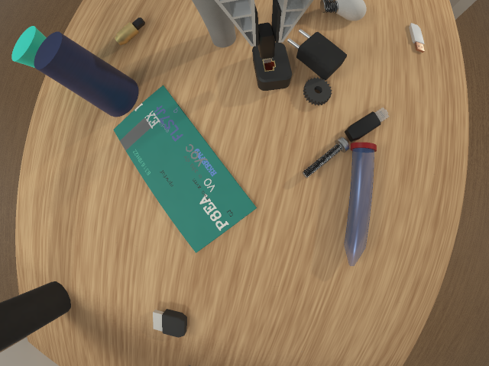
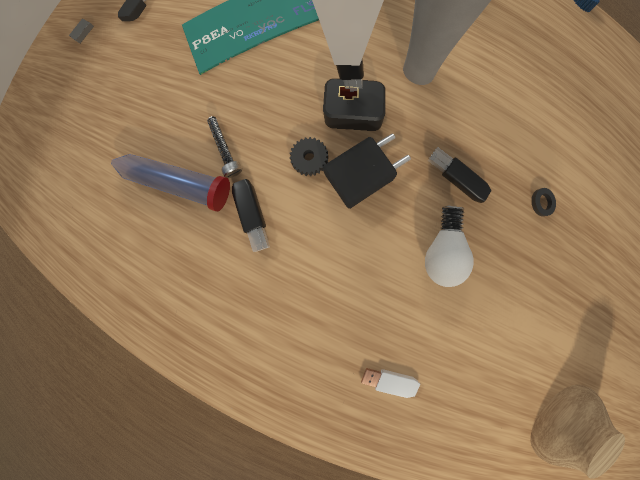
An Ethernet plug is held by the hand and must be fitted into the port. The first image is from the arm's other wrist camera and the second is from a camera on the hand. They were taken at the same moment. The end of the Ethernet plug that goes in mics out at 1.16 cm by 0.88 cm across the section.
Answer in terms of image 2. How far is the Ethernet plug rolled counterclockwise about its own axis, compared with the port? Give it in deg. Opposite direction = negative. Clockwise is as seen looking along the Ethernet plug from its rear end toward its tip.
1.7

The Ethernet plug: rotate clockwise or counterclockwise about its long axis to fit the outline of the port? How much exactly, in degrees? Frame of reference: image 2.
1.7° clockwise

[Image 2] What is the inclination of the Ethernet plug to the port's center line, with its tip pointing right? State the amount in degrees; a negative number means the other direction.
7.6

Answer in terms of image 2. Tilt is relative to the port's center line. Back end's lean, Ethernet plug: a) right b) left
b

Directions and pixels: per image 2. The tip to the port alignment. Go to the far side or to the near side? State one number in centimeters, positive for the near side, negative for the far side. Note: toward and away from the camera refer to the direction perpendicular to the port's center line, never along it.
0.12

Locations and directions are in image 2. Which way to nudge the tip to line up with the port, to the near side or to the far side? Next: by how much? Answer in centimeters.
0.12 cm to the near side
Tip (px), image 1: (266, 57)
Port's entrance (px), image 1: (268, 64)
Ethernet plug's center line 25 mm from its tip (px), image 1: (265, 45)
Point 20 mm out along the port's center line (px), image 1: (268, 53)
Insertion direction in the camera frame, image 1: [0.07, 0.02, 1.00]
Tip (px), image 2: (353, 84)
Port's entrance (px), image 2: (348, 91)
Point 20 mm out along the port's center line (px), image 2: (349, 77)
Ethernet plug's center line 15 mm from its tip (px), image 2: (351, 72)
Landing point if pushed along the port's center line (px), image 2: (353, 90)
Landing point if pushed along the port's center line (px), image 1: (266, 61)
